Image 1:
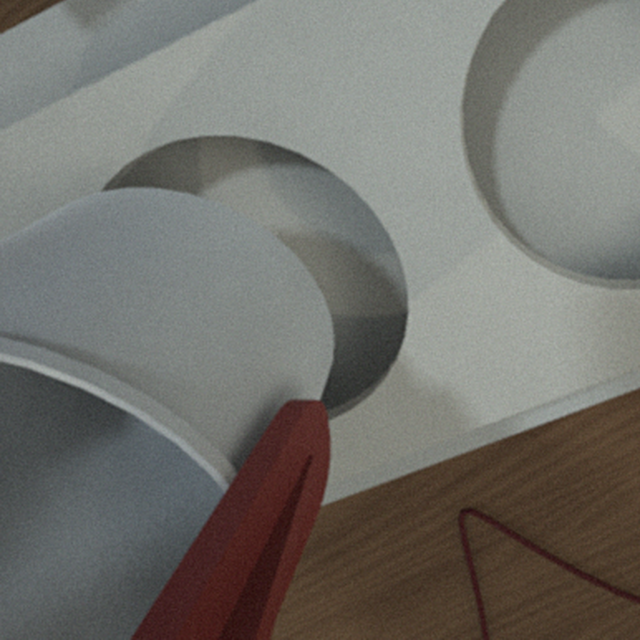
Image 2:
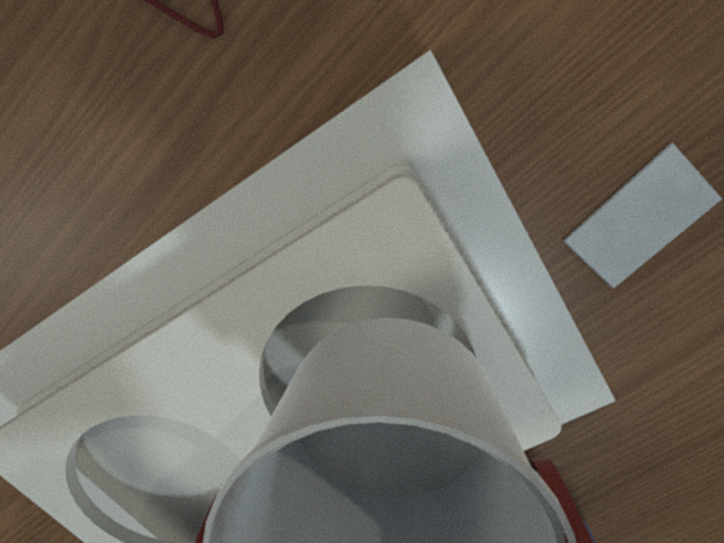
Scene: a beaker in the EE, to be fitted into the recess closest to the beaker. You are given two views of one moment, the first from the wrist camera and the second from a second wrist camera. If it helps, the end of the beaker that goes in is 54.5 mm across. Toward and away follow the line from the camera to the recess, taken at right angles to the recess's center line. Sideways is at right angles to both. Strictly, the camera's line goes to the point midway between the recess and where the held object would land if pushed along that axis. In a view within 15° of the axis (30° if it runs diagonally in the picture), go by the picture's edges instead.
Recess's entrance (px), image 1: [246, 296]
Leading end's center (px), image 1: [180, 328]
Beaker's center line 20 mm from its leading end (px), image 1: [118, 403]
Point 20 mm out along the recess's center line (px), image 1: [195, 346]
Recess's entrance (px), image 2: [368, 385]
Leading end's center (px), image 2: [390, 413]
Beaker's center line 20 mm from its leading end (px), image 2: [388, 467]
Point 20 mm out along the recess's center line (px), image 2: [366, 435]
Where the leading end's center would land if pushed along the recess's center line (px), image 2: [389, 382]
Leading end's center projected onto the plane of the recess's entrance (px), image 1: [214, 297]
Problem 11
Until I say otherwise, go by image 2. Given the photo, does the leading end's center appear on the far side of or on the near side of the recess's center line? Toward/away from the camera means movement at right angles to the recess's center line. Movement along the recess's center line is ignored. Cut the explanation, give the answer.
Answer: Near side
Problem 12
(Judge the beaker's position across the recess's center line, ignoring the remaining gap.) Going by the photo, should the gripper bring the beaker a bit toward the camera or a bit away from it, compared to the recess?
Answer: A bit away from the camera, 1.0 mm.
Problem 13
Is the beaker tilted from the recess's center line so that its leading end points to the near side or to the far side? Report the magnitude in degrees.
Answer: Far side, 7°
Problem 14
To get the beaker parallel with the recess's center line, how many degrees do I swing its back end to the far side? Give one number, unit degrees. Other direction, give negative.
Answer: 7
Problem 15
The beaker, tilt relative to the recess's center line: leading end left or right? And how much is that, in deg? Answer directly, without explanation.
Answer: Right, 3°
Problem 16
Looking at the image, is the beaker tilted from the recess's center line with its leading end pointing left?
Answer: No
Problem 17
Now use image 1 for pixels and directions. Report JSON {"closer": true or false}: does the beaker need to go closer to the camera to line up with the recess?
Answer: {"closer": true}
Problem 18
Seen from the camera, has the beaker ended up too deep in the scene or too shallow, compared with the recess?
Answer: Too deep
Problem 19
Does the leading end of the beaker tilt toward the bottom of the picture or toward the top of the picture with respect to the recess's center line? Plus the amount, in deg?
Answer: Up, 6°
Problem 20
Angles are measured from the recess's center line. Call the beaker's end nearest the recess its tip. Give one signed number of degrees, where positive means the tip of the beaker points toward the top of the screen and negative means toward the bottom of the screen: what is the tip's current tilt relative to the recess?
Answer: 6
